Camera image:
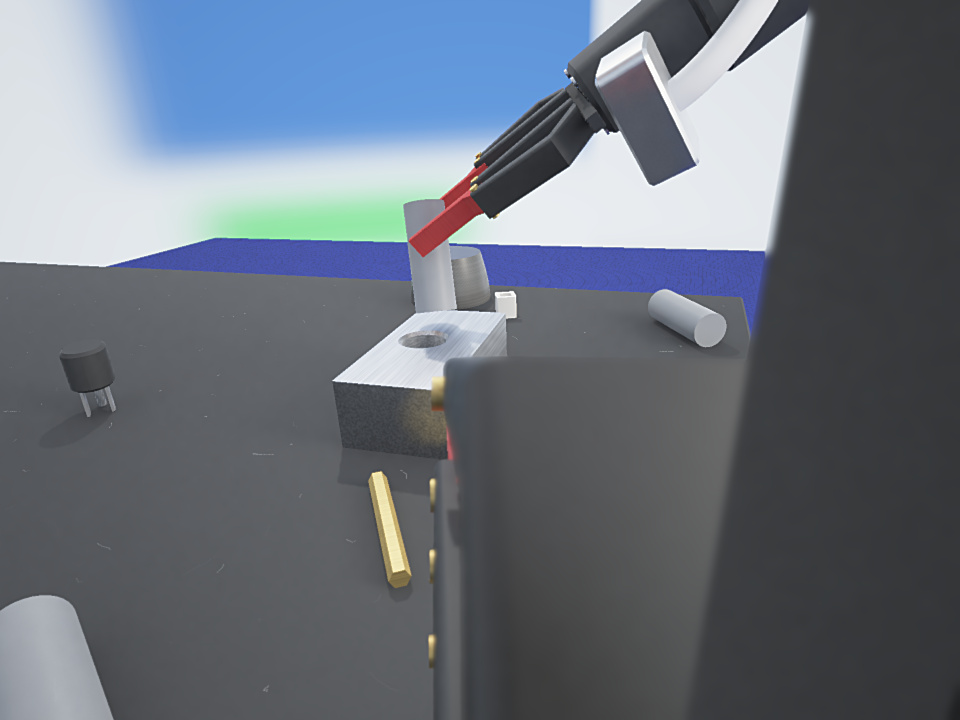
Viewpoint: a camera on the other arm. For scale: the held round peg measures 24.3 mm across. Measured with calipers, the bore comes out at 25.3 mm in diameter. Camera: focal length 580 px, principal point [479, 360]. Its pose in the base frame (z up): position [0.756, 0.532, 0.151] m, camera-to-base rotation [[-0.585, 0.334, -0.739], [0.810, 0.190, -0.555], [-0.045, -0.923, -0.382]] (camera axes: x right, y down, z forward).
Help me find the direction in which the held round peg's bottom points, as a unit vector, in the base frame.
[0.20, 0.23, -0.95]
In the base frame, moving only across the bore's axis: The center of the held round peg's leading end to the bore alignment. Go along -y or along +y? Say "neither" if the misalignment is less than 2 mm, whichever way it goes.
+y
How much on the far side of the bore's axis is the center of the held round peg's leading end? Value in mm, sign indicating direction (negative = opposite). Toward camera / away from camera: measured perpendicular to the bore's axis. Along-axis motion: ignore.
19.8
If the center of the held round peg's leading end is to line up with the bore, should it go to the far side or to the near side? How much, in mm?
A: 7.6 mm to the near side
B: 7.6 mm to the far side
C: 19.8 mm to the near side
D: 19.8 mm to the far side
C
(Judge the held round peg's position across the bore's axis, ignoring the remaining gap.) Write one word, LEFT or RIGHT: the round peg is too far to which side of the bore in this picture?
RIGHT
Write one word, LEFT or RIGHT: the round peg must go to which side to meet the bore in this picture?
LEFT
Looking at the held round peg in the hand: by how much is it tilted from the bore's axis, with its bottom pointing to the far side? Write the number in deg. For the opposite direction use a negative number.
-18
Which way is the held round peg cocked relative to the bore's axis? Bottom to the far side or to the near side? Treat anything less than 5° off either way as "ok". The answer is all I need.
near side
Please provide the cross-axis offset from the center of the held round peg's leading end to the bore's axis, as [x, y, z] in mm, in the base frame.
[20.5, 6.8, 0.0]
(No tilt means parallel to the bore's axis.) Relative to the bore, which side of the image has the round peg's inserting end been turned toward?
Right
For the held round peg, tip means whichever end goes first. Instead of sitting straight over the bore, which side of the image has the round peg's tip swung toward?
Right
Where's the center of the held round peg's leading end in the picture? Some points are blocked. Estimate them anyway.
[436, 311]
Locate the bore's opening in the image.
[423, 339]
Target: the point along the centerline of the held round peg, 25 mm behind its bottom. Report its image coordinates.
[431, 269]
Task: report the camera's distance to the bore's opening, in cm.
33.2 cm
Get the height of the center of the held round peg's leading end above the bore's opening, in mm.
9.6
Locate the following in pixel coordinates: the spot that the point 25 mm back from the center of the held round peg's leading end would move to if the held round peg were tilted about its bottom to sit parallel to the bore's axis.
[433, 270]
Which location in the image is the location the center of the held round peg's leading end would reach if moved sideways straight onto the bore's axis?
[422, 322]
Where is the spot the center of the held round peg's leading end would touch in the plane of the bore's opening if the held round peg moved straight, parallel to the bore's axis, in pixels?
[437, 326]
